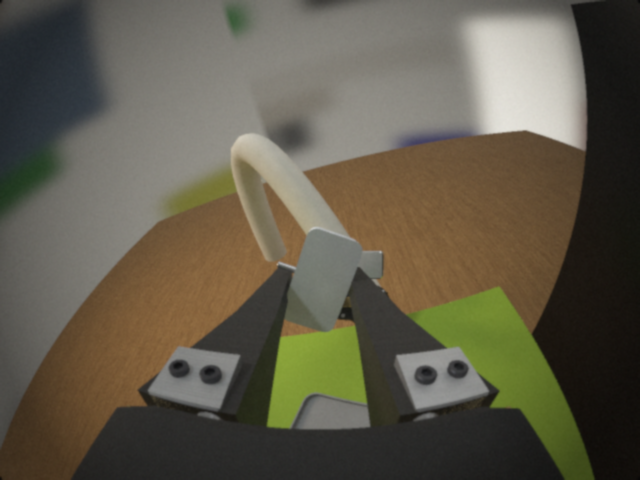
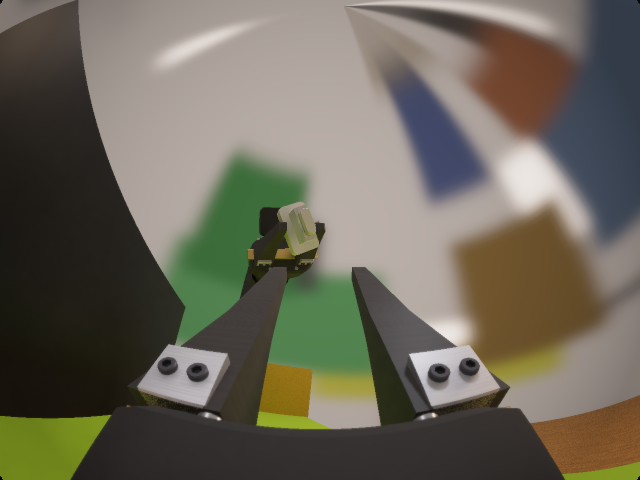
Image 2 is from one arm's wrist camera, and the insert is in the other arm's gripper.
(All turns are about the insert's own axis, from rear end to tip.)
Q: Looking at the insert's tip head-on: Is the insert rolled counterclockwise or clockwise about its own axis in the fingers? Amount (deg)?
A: counterclockwise, 19°
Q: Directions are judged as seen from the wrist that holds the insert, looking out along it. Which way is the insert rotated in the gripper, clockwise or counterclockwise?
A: clockwise
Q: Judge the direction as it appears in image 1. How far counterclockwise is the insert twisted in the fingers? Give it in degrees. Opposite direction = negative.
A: -19
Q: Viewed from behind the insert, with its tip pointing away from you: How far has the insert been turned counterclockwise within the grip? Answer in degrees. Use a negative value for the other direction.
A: -19
